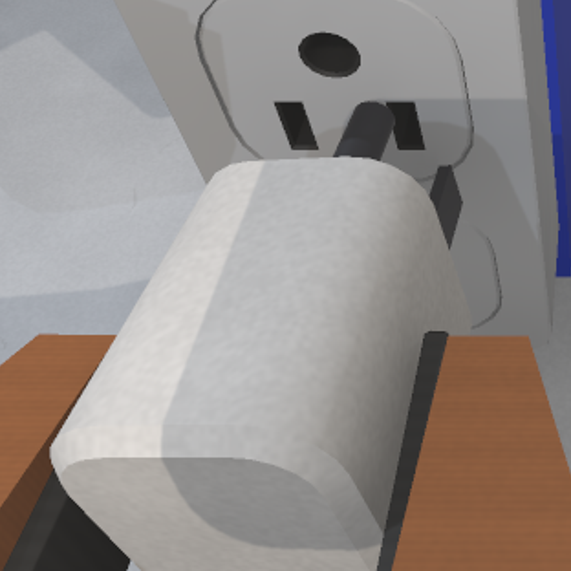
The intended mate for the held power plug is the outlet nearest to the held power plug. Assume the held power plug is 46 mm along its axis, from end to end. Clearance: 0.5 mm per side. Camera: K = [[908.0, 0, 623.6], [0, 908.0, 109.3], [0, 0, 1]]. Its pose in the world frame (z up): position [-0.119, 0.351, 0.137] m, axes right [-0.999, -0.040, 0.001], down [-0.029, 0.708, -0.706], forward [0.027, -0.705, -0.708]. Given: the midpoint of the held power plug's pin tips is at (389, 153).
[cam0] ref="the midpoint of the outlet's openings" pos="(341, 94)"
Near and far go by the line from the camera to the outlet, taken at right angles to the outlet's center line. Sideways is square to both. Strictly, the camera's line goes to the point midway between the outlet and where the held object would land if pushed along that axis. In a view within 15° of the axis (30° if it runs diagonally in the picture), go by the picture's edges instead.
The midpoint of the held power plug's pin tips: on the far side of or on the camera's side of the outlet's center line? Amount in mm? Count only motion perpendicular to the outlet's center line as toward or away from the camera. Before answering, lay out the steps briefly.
Tip at (389, 153), outlet at (341, 94)
Gap along the axis ≈ 1.0 mm
Pushed straight in, it lands at (391, 146)
Its miss has a component of 37.9 px away from the camera
Scale that way ≈ 5.82 px/mm
Offset = 37.9 / 5.82 = 6.5 mm
Answer: far side, 6.5 mm

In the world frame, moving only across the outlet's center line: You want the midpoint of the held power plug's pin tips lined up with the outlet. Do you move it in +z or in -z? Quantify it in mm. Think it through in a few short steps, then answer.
Move right ≈ -6.9 mm, along [-0.93, -0.03, -0.37]
Move away from the camera ≈ -6.5 mm, along [0.37, 0.01, -0.93]
z: -6.9 × -0.37 + -6.5 × -0.93 = 8.6 mm
Answer: +z, 8.6 mm

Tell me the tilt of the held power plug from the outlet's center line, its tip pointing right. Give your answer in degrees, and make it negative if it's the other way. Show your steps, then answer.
Tip at (389, 153)
30 mm back along its center line: (305, 369)
If it were straight, that would be at (330, 388)
The difference has a component of 30.0 px left
At about 11.04 px/mm, that's 30.0 / 11.04 = 2.7 mm
Its tail end leans asin(2.7 / 30) = 5° that way, so its tip points right
Answer: 5

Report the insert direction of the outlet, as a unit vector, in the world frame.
[0.04, -1.00, 0.00]

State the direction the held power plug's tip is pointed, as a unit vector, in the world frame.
[-0.02, -0.99, -0.10]

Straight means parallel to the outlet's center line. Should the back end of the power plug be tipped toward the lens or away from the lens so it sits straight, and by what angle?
Away from the lens, 4°

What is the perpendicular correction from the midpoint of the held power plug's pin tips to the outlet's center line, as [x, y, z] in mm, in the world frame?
[4.0, 0.1, 8.6]

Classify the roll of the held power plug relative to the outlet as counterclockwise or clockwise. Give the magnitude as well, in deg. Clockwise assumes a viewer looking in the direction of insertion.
counterclockwise, 7 degrees

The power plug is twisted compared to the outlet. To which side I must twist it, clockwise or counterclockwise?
Clockwise

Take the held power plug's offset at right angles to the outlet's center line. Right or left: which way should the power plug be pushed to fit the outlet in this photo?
It should be pushed to the left.

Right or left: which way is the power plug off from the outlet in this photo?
It's off to the right.

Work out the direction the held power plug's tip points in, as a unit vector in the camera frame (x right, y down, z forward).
[0.06, -0.63, 0.77]

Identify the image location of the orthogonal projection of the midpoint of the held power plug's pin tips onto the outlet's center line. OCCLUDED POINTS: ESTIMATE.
(339, 101)
